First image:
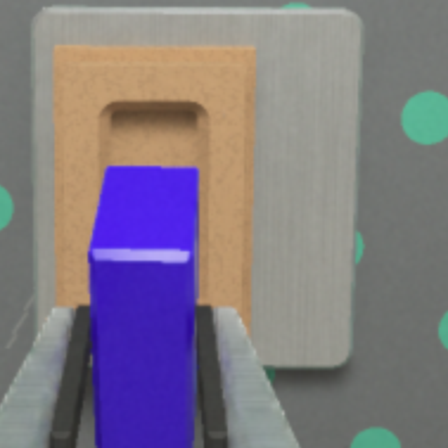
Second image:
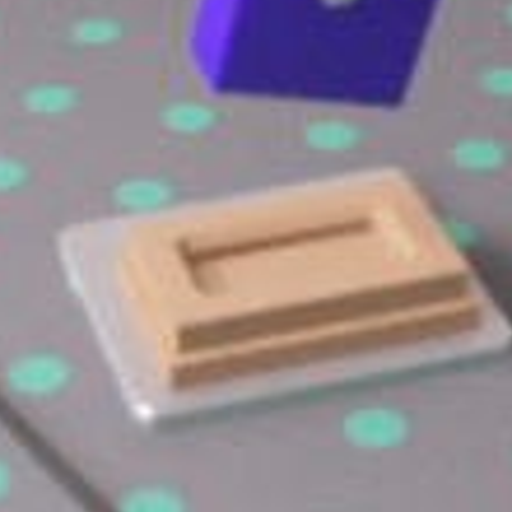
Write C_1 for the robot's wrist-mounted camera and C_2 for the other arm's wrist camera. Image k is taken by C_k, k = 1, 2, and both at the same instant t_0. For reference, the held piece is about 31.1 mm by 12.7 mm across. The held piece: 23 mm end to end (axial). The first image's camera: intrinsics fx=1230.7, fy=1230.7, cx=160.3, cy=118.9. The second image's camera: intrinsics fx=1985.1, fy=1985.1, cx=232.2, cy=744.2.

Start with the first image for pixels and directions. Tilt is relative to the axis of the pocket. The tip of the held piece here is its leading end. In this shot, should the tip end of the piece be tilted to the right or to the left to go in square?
It should be tilted to the left.
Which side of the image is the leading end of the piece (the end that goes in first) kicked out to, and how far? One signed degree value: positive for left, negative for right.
-3°
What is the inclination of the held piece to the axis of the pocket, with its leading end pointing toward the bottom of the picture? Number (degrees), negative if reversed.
-15
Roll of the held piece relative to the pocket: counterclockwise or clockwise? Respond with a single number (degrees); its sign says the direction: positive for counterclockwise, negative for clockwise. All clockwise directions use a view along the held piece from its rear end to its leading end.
0
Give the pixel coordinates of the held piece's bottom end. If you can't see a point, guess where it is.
(153, 261)
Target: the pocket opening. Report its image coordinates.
(153, 211)
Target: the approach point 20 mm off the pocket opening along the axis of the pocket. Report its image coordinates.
(152, 245)
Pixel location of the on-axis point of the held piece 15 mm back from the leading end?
(146, 323)
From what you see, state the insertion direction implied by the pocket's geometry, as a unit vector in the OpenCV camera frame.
[0.00, -0.18, 0.98]
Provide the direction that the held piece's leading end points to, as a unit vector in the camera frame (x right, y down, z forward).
[0.06, -0.43, 0.90]
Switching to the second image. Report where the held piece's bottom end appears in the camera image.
(294, 82)
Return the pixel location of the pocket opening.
(295, 247)
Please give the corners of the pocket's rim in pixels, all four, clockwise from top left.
(183, 242), (376, 206), (407, 252), (209, 290)
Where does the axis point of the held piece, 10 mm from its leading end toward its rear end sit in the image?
(313, 20)
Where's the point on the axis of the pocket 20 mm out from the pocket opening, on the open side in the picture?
(295, 133)
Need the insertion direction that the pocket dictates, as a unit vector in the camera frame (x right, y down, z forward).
[0.02, 0.68, 0.73]
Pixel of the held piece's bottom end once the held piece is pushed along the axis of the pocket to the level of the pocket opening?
(294, 246)
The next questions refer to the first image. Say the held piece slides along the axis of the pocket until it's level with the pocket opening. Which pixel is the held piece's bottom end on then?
(154, 211)
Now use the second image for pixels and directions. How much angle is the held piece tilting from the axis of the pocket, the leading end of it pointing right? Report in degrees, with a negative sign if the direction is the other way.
-16
